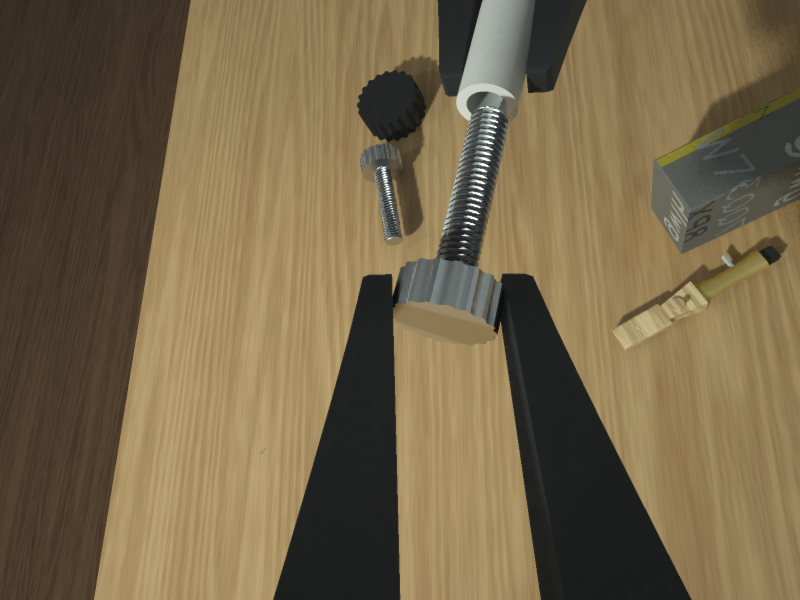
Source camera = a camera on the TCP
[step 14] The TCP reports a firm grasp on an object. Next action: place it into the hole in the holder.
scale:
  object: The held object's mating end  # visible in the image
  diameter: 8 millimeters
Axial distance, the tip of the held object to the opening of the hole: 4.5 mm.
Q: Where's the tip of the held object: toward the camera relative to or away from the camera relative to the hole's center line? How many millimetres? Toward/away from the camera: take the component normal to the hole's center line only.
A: Toward, 2 mm
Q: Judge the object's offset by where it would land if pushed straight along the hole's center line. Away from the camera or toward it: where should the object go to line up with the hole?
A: Away from it
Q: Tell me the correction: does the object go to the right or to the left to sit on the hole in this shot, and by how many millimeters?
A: To the left, 1 millimeter
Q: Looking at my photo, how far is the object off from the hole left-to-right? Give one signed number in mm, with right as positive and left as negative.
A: +1 mm
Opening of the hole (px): (486, 106)
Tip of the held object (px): (490, 118)
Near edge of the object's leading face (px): (493, 105)
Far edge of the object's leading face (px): (487, 130)
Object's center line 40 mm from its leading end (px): (448, 299)
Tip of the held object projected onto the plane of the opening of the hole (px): (494, 100)
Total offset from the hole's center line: 2 mm
